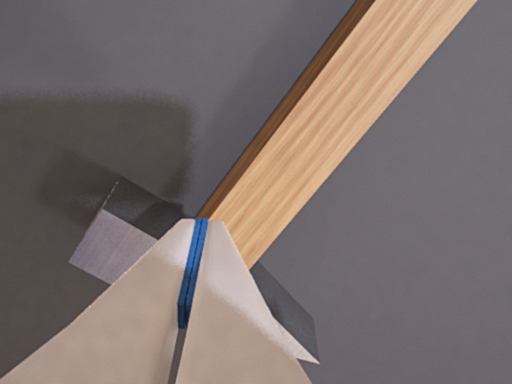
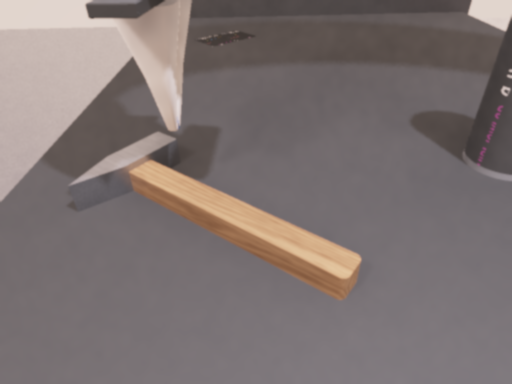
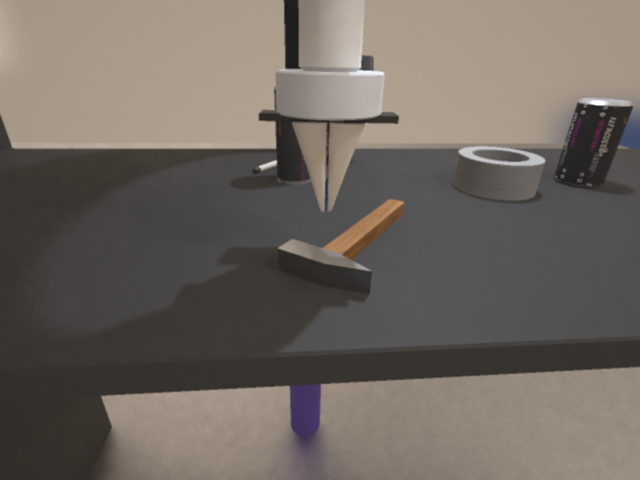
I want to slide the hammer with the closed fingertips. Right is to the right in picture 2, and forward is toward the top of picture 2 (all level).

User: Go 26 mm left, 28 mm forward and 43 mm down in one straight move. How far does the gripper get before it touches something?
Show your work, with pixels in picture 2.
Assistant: Path of the gripper's tip: (174, 128) to (155, 161)
Height above the table: 46 mm to 3 mm
After 32 mm, a finger hits the hammer at (160, 147).
Answer: About 32 mm
